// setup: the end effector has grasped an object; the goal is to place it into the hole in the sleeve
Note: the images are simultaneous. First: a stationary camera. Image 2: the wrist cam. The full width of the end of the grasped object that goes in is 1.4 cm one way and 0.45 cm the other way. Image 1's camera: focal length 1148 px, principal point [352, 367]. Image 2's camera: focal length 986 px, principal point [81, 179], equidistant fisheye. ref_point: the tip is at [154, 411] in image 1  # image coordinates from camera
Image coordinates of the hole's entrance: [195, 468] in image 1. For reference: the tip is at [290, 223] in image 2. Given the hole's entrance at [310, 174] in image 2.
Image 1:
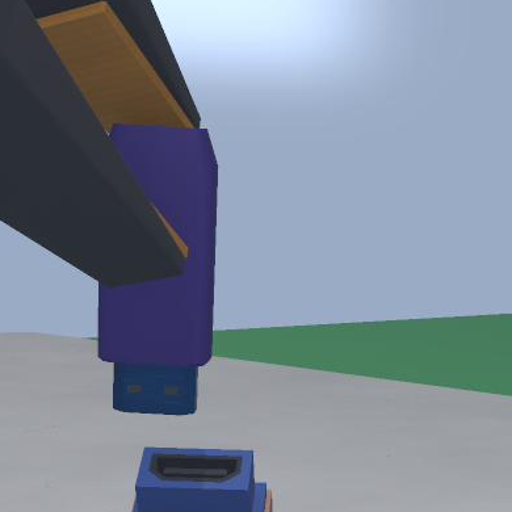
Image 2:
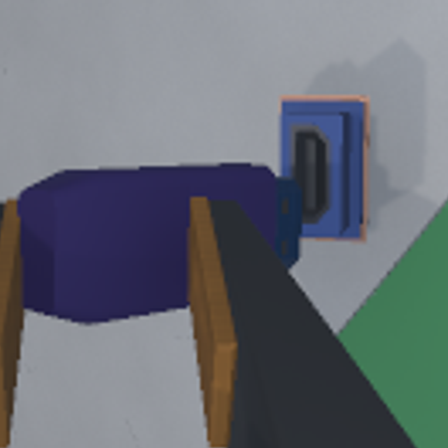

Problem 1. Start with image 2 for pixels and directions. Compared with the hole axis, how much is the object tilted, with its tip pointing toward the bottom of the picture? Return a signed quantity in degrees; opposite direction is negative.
1
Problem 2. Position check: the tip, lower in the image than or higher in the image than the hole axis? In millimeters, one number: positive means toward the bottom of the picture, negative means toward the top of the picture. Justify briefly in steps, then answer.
Tip at [290, 223], hole at [310, 174]
Gap along the axis ≈ 12.5 mm
Pushed straight in, it lands at [306, 213]
Its miss has a component of 38.4 px toward the bottom of the picture
Scale that way ≈ 6.11 px/mm
Offset = 38.4 / 6.11 = 6.3 mm
=> 6.3
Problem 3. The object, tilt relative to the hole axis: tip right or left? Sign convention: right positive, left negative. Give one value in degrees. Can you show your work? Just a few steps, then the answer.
Tip at [290, 223]
30 mm back along its center line: [146, 239]
If it were straight, that would be at [241, 256]
The difference has a component of 103.8 px left
At about 7.58 px/mm, that's 103.8 / 7.58 = 13.7 mm
Its tail end leans asin(13.7 / 30) = 27° that way, so its tip points right
=> 27
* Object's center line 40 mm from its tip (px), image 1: [159, 174]
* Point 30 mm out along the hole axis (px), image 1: [183, 332]
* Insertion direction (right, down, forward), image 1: [-0.02, 0.78, 0.62]
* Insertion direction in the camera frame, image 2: [0.40, -0.09, 0.91]
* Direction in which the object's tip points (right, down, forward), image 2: [0.78, -0.04, 0.63]
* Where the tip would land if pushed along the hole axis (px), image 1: [160, 464]
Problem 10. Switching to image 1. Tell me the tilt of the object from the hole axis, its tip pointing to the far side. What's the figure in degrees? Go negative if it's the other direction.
-26
